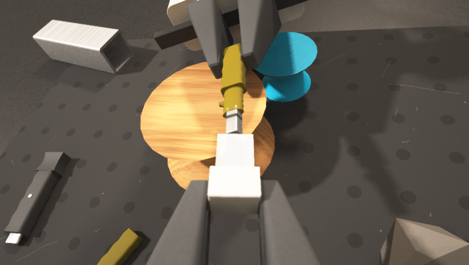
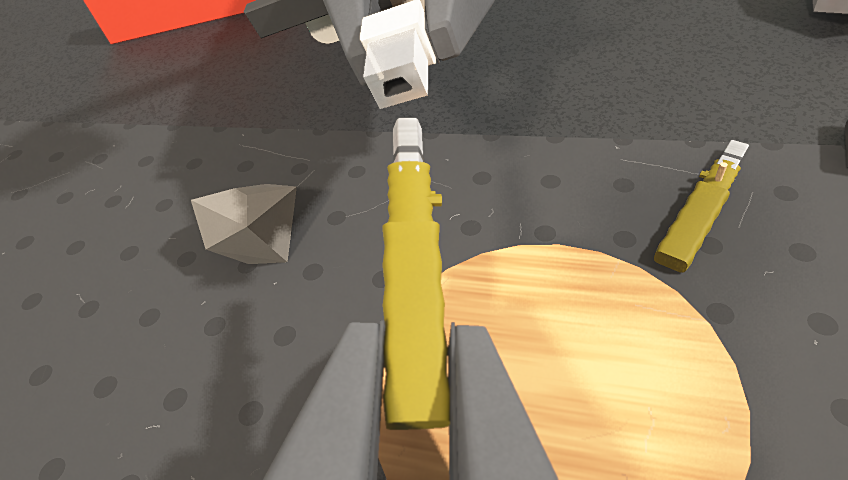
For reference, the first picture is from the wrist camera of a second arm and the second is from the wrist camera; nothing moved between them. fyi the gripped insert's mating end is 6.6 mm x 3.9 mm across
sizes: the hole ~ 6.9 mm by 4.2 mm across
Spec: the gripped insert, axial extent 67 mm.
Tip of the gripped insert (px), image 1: x=233, y=135
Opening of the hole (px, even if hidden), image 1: x=235, y=142
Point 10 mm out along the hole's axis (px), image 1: x=235, y=121
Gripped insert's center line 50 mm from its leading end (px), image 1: x=233, y=66
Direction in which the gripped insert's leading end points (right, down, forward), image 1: [-0.01, 0.69, -0.72]
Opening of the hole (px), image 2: x=395, y=86
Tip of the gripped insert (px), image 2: x=407, y=123
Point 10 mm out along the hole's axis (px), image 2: x=394, y=114
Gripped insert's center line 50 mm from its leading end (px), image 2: x=414, y=330
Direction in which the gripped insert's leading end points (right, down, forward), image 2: [-0.04, -0.85, 0.52]
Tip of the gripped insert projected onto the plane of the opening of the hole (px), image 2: x=408, y=103
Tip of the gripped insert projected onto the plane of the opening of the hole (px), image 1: x=232, y=151

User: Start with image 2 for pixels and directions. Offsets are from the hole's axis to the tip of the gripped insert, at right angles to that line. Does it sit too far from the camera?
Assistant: Yes.

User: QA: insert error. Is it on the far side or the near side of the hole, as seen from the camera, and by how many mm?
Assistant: Far side, 4.4 mm

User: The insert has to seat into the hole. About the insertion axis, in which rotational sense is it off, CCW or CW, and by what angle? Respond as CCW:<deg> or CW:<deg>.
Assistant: CW:21

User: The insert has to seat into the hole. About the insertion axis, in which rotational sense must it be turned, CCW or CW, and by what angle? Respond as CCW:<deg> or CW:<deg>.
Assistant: CCW:21

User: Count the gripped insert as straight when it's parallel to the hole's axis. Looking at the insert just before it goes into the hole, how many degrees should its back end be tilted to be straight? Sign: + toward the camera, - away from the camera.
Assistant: +6°

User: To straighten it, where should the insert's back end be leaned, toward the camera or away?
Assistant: It should be leaned toward the camera.

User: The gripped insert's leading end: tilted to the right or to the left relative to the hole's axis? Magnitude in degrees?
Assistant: Left, 4°
